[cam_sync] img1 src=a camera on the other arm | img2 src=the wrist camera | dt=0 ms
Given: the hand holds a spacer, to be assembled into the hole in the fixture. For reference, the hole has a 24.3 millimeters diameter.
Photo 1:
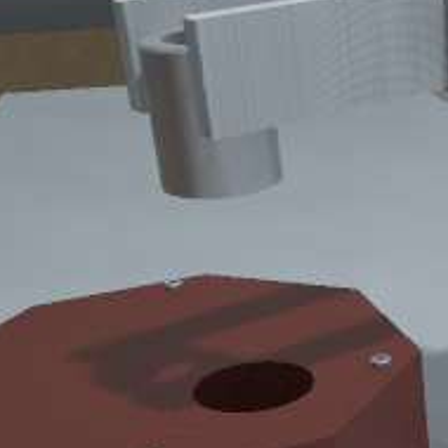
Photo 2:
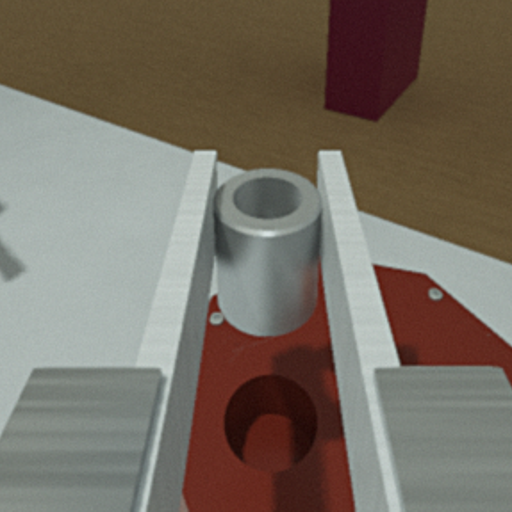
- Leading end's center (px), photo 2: [267, 293]
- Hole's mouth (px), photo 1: [253, 386]
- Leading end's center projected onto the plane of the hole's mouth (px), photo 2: [267, 416]
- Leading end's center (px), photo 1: [222, 180]
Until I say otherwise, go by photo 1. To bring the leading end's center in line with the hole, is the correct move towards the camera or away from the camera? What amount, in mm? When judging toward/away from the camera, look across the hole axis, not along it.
0.9 mm away
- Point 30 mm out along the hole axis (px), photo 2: [270, 335]
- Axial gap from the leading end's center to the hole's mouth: 42.6 mm
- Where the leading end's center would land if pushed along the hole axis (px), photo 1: [253, 388]
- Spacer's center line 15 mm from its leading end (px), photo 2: [267, 240]
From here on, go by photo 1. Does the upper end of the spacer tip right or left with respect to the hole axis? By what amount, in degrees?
0°
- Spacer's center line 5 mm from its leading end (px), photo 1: [218, 154]
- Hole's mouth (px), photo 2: [270, 418]
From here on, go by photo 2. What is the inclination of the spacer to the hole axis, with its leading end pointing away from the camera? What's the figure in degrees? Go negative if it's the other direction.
0
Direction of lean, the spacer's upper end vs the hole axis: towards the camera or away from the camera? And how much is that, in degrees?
0°
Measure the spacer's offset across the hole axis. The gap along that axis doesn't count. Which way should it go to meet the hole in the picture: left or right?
Right
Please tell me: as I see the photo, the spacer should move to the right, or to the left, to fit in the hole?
To the right
